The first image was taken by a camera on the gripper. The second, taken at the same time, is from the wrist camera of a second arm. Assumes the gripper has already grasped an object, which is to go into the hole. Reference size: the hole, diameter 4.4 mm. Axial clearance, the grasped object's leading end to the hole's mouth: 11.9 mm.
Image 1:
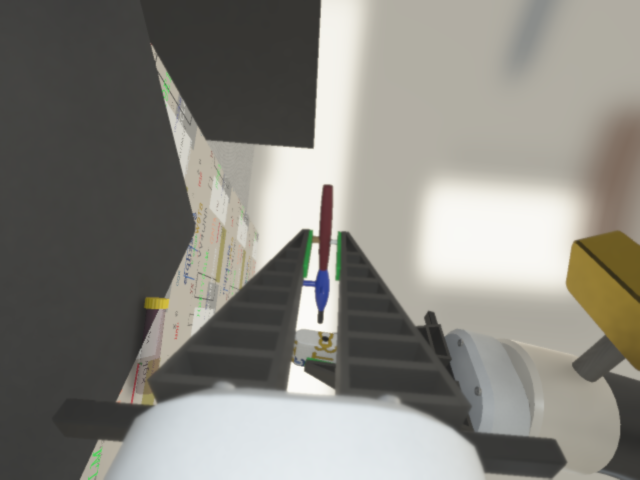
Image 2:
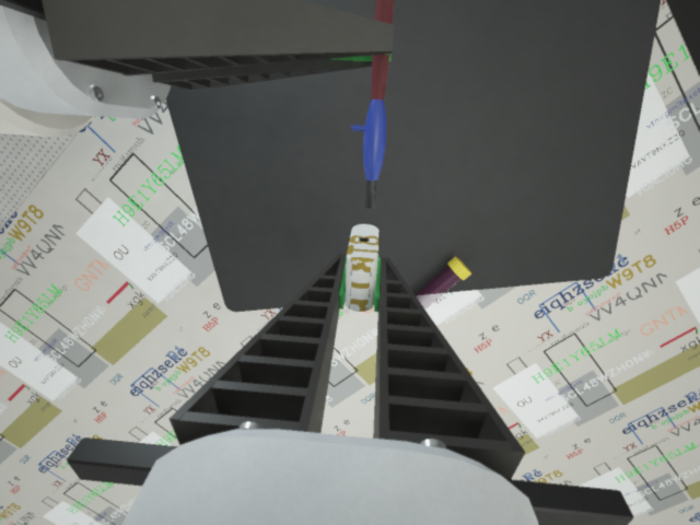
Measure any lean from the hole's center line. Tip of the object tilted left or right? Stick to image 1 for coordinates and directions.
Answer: Right

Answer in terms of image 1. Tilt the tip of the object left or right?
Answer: Left

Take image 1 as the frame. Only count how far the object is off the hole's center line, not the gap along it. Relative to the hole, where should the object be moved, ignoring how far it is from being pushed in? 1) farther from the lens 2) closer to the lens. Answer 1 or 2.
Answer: 2

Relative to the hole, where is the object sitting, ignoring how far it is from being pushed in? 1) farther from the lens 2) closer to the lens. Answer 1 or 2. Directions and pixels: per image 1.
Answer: 1

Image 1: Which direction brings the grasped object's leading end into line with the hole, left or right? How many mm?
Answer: 5.2 mm right

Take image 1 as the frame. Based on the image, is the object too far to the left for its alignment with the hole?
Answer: Yes

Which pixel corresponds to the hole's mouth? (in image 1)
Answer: (325, 338)

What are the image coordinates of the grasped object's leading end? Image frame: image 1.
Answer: (320, 322)

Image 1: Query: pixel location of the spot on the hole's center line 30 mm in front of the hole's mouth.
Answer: (334, 302)

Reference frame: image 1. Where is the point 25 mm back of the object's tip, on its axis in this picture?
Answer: (322, 288)

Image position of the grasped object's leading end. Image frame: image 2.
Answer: (369, 207)

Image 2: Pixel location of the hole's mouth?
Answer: (364, 239)

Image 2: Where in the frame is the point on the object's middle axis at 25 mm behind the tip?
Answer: (374, 141)

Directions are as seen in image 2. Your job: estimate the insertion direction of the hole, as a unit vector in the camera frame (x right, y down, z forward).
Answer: [-0.04, 0.88, 0.47]

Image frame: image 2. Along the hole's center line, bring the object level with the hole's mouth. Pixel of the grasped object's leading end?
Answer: (367, 235)

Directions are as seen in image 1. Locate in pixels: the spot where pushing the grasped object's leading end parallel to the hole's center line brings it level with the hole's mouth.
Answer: (316, 335)

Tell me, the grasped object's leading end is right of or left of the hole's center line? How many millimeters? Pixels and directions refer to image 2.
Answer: 1.5 mm right

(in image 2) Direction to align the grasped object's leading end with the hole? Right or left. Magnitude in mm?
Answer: 1.5 mm left

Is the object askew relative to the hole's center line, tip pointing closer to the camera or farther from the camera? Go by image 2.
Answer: closer

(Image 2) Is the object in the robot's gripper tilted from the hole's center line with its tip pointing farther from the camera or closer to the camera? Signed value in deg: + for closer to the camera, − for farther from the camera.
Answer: 7
